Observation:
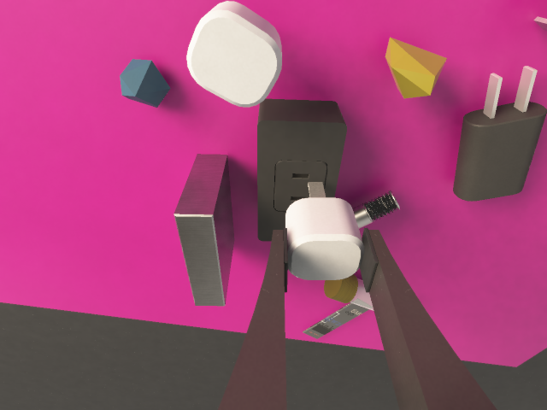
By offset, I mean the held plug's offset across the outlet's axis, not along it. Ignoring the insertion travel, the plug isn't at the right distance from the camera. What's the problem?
It's too far from the camera.
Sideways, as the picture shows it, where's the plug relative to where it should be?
Too far right
